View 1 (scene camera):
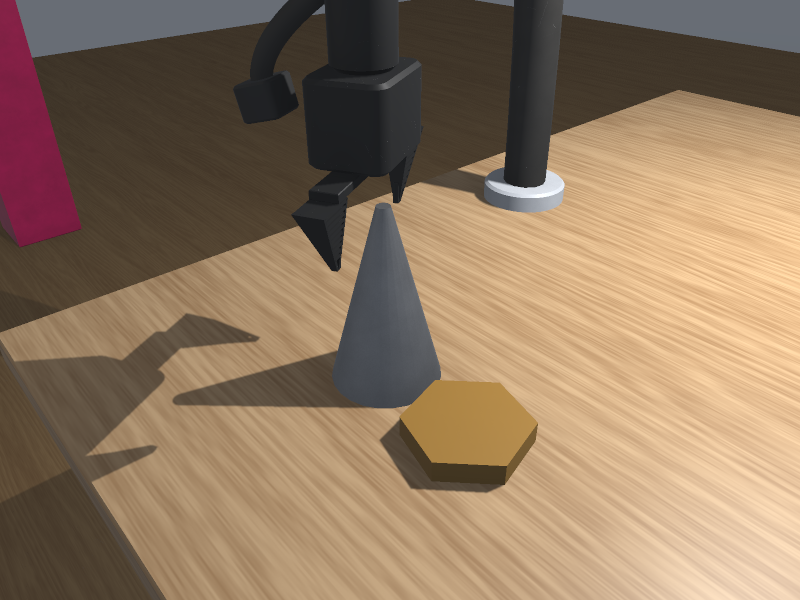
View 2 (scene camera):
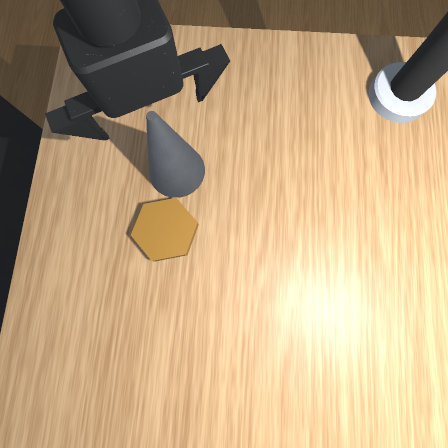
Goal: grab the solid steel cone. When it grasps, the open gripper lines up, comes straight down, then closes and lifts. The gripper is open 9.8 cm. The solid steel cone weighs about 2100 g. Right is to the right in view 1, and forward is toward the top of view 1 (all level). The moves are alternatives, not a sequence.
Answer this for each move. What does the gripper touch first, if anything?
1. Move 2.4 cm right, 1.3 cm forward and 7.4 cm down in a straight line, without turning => The solid steel cone
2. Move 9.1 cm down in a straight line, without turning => The solid steel cone
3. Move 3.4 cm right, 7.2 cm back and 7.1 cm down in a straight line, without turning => The solid steel cone
